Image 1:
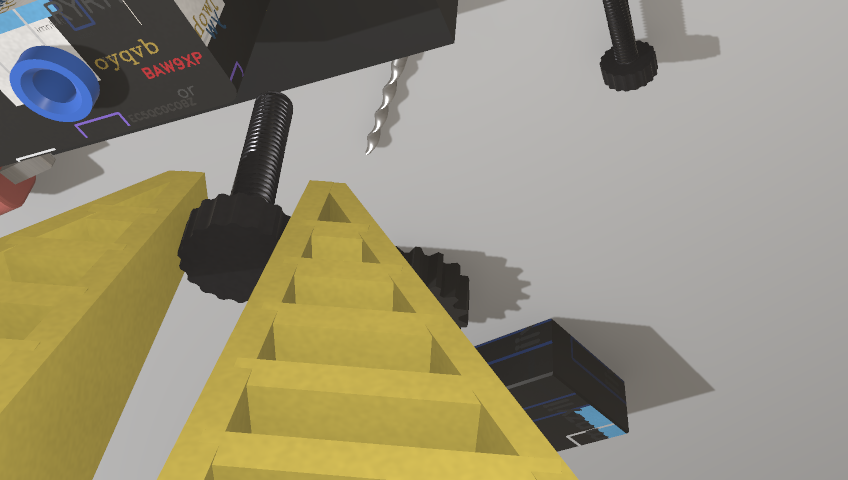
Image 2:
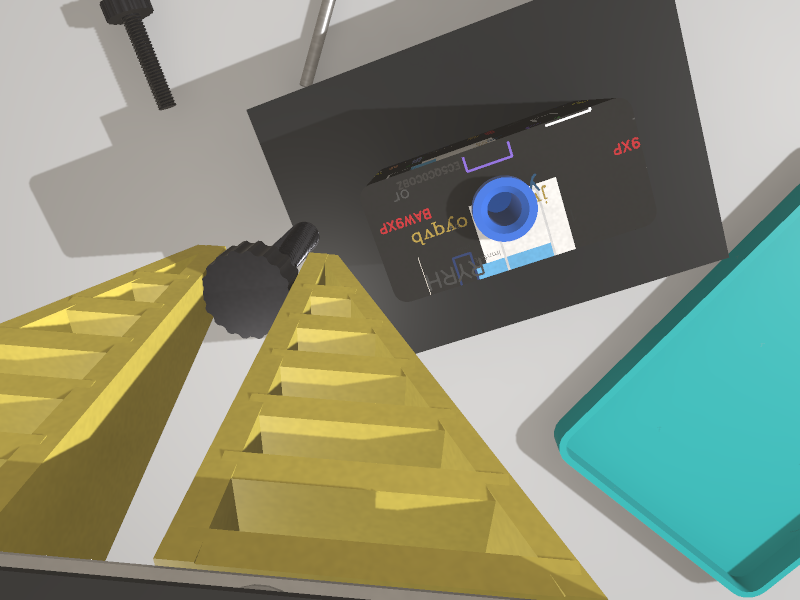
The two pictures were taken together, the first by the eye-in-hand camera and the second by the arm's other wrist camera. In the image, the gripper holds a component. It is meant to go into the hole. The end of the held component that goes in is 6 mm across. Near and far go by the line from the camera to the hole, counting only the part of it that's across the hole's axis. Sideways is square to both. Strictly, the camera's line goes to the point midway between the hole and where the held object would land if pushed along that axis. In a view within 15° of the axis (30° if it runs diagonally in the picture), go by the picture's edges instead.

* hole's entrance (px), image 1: (51, 91)
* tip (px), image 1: (274, 105)
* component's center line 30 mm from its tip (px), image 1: (241, 245)
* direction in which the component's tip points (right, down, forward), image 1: [0.00, -0.71, 0.71]
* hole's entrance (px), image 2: (505, 210)
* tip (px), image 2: (305, 235)
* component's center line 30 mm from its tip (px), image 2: (254, 288)
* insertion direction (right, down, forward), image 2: [0.05, -0.29, 0.96]
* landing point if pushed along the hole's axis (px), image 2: (312, 228)
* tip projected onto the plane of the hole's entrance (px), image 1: (283, 75)

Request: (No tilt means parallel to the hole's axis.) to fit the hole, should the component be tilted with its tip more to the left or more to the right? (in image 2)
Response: left

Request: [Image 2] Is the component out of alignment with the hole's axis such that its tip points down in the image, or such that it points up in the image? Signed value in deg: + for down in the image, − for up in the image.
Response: -5

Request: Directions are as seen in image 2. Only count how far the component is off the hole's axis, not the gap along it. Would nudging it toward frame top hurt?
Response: No

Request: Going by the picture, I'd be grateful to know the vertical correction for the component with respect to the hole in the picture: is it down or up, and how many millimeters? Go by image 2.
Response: Up, 4.3 mm

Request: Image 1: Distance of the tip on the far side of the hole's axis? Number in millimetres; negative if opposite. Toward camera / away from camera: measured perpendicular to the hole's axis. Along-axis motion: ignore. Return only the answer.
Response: -25.8

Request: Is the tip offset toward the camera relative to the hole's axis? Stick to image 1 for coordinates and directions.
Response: yes
